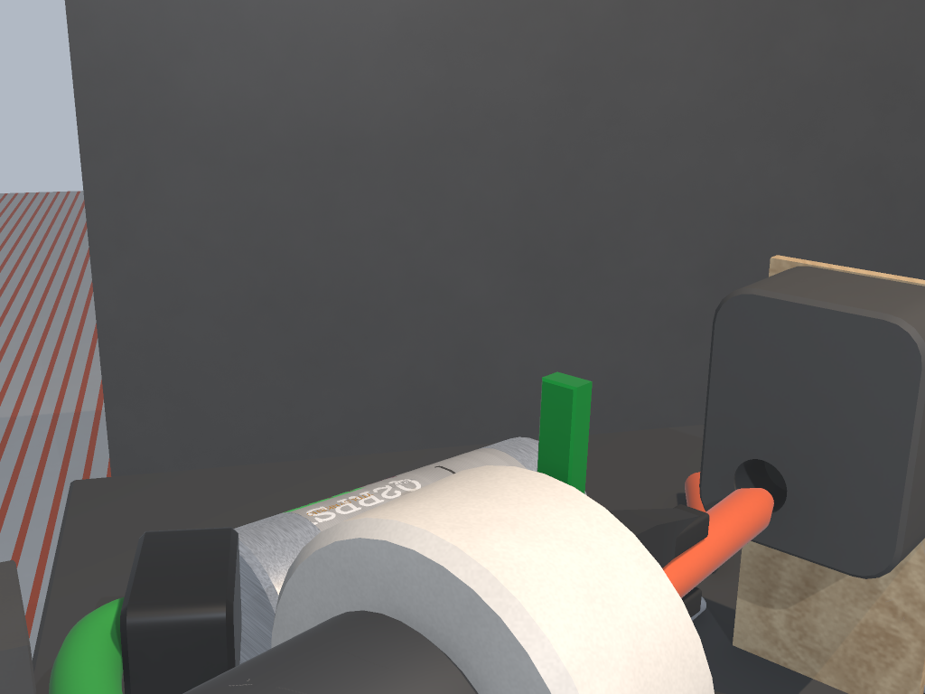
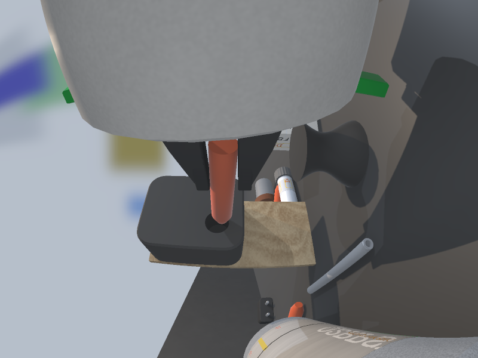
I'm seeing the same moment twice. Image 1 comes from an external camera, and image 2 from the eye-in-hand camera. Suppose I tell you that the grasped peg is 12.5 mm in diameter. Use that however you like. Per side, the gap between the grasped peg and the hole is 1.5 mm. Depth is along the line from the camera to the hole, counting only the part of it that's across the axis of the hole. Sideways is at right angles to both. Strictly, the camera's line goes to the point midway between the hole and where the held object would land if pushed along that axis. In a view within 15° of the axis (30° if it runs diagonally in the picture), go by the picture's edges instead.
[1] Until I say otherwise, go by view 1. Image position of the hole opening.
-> (759, 486)
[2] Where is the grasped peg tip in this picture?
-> (761, 500)
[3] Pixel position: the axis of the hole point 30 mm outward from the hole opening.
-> (704, 525)
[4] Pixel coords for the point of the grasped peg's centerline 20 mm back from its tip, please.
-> (725, 528)
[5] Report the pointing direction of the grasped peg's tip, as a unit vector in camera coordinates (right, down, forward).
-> [0.66, -0.27, 0.70]
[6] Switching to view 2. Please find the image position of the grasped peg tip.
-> (221, 219)
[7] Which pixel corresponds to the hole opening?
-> (217, 222)
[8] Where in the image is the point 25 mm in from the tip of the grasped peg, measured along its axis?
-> (222, 196)
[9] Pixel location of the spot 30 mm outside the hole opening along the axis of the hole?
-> (213, 194)
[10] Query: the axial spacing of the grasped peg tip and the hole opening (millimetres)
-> 1.3
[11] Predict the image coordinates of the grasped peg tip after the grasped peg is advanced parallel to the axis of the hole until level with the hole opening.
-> (221, 220)
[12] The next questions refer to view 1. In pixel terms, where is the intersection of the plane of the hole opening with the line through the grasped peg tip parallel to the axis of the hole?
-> (764, 498)
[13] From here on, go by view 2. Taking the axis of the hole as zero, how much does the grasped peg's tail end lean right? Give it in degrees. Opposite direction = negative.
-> 2
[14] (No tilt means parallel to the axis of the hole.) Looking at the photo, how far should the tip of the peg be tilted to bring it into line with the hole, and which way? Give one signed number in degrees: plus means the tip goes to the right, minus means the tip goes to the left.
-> 2°
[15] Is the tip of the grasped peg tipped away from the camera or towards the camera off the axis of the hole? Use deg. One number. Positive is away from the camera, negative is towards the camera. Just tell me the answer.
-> 0
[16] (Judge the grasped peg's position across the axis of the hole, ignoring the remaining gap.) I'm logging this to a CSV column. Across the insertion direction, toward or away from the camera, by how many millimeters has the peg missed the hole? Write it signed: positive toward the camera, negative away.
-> -1.1
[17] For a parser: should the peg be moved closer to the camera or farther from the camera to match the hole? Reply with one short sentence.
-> It should be moved closer to the camera.
